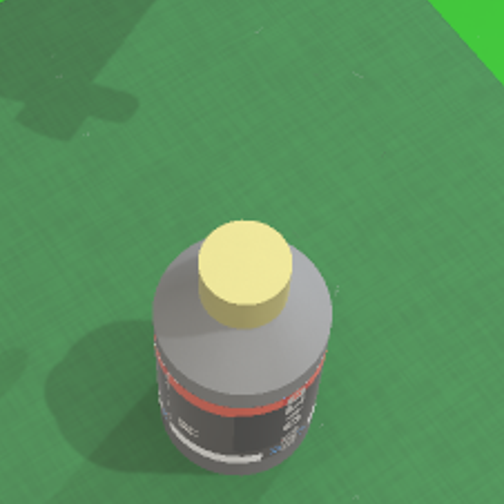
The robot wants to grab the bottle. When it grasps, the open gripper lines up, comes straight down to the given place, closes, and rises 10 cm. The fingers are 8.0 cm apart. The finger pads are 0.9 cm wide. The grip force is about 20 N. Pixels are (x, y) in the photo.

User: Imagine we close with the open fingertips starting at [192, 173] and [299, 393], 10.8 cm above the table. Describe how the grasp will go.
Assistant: It's held firmly, and lifts cleanly.
